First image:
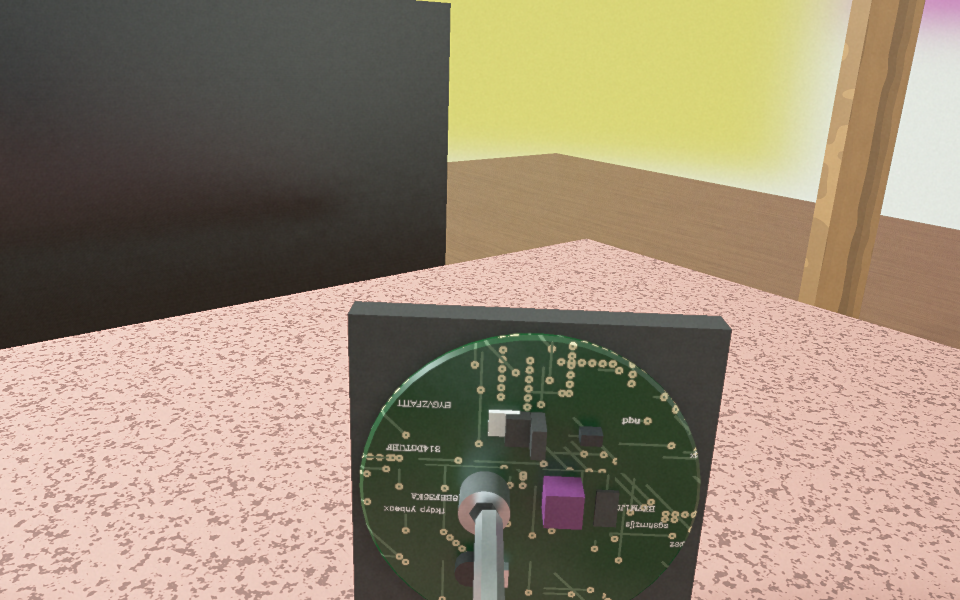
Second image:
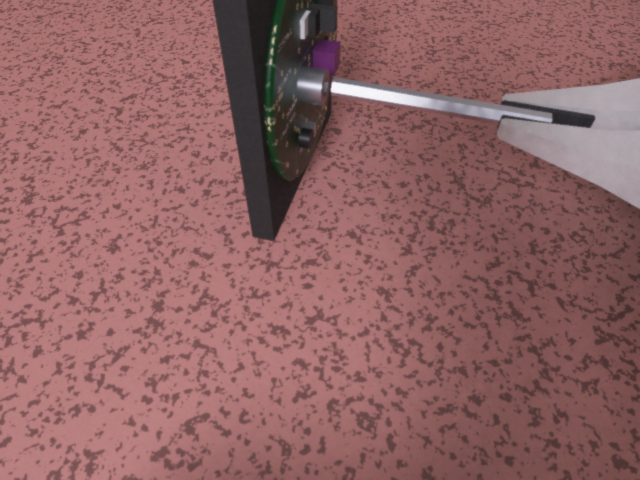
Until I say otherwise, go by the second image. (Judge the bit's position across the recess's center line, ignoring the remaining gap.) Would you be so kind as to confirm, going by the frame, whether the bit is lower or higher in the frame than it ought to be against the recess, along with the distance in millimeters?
Higher, 0.9 mm

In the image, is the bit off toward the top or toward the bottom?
Top

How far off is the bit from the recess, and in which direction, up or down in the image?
0.9 mm up

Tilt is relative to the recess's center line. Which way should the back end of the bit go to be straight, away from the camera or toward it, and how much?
Toward the camera, 2 degrees.

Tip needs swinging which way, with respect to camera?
Away from the camera.

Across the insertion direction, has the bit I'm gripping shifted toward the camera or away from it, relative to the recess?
It has shifted away from the camera.
